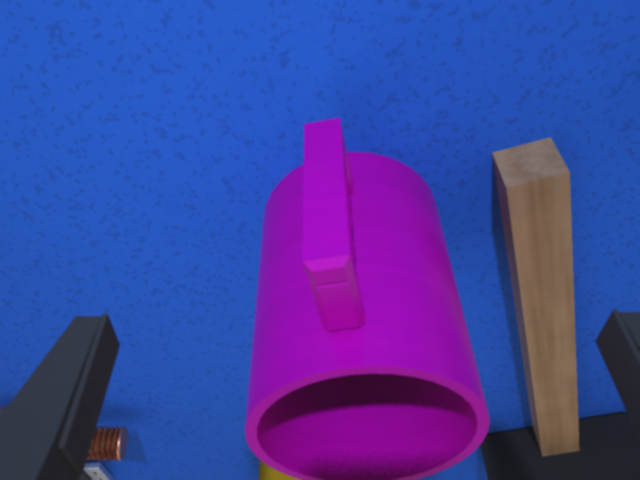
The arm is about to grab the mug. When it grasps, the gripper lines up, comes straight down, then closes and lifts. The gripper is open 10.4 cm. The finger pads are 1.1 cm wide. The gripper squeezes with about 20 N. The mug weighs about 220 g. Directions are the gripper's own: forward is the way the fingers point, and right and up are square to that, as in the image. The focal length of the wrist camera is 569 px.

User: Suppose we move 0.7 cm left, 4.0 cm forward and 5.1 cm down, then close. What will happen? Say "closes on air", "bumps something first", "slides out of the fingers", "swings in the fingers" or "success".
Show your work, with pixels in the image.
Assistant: Open fingertips: [162, 326] and [482, 323]
Their height above the table: 6.7 cm
Way in: clear.
The fingers overlap it by 3.0 cm from their tips.
Width at the pads: 6.9 cm
Once gripped, the pads press on it about 20° from head-on.
Weight: about 220 g
Center of mass: [353, 287], 1.0 cm horizontally from the middle of where it's gripped
The pads can hold that.
Answer: success
